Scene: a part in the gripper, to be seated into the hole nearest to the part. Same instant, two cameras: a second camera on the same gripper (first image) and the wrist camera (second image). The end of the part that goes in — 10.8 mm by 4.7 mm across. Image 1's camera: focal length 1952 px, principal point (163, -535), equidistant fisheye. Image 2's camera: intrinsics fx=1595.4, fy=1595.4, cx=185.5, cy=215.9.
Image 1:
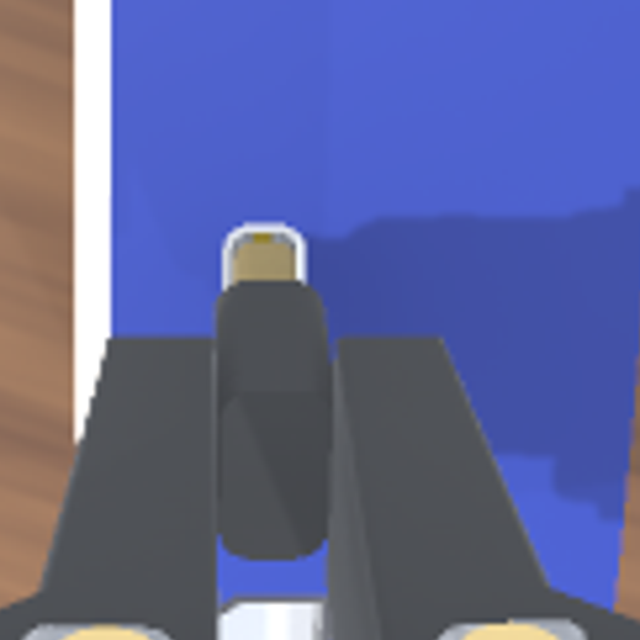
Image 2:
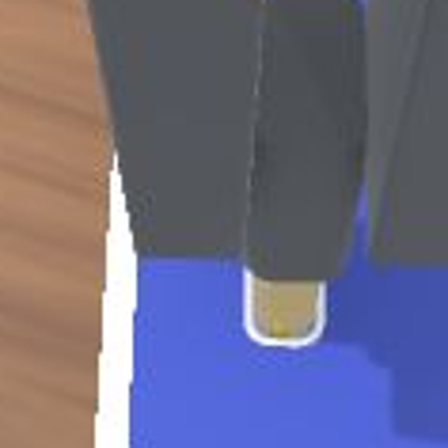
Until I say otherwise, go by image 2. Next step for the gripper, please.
It's lined up and straight, so guide it straight in.

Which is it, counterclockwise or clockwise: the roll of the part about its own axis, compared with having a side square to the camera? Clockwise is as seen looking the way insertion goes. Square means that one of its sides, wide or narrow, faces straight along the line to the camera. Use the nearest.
Counterclockwise
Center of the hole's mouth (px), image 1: (263, 297)
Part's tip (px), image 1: (263, 305)
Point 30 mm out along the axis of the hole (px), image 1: (275, 477)
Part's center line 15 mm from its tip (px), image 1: (269, 387)
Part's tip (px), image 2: (285, 266)
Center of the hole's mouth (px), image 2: (284, 275)
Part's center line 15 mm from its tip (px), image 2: (297, 172)
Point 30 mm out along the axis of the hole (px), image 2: (311, 67)
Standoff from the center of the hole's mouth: 1.5 mm
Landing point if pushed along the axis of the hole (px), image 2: (284, 274)
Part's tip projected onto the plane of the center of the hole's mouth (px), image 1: (263, 297)

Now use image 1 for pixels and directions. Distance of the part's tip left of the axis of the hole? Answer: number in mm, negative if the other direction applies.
0.0
